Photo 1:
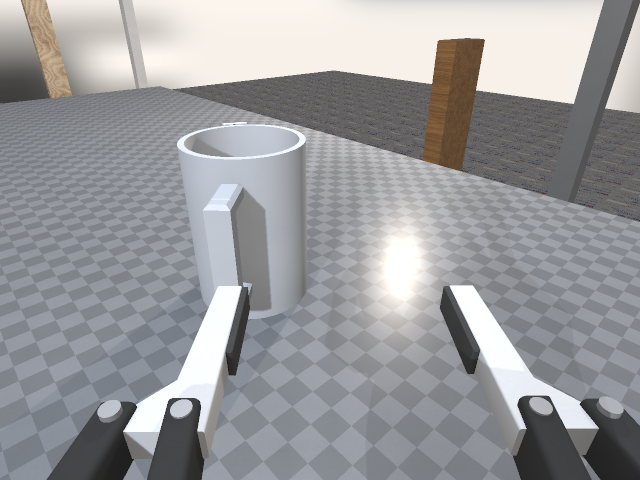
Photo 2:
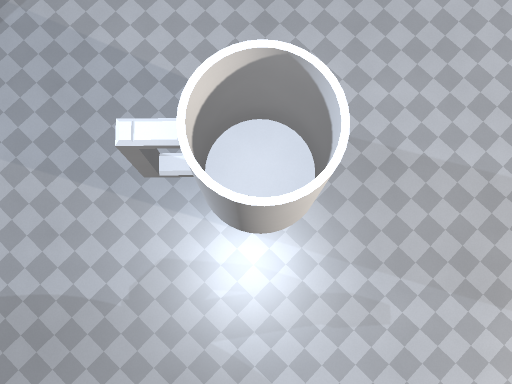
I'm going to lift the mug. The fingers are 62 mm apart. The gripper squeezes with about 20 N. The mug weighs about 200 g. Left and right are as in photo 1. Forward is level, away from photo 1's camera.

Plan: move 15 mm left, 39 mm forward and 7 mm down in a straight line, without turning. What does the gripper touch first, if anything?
Nothing
